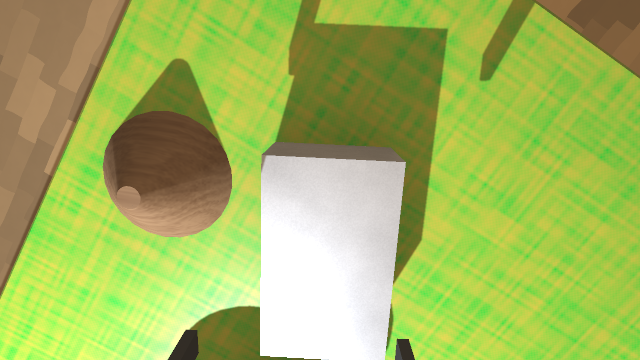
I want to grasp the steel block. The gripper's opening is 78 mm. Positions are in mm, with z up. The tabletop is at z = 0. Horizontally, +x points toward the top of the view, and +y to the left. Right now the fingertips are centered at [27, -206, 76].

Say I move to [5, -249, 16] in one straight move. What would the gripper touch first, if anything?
The steel block
